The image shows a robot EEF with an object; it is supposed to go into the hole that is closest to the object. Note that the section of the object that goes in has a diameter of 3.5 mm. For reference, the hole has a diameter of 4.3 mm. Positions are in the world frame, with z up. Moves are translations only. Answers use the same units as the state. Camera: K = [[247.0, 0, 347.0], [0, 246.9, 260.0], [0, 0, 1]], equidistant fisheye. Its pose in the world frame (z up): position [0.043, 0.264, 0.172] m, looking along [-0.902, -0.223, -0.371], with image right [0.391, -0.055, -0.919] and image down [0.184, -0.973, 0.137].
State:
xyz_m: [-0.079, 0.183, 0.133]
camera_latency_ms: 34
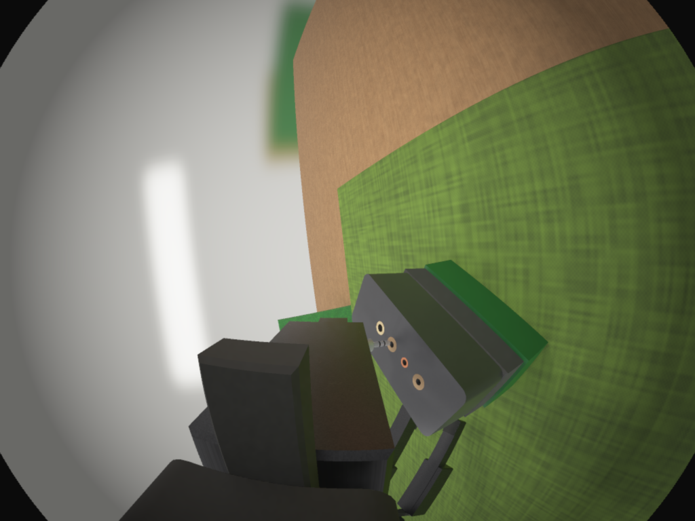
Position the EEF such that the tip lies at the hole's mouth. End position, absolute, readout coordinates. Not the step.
[-0.077, 0.183, 0.133]
